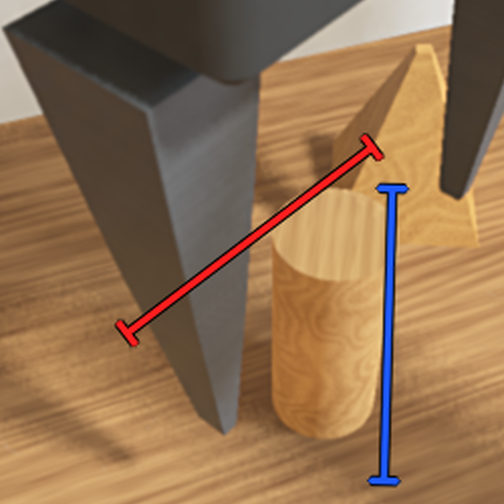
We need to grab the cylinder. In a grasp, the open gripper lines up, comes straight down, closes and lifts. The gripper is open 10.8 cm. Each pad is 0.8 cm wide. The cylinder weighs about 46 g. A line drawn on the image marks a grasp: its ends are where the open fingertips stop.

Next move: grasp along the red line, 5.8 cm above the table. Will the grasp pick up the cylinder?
No.
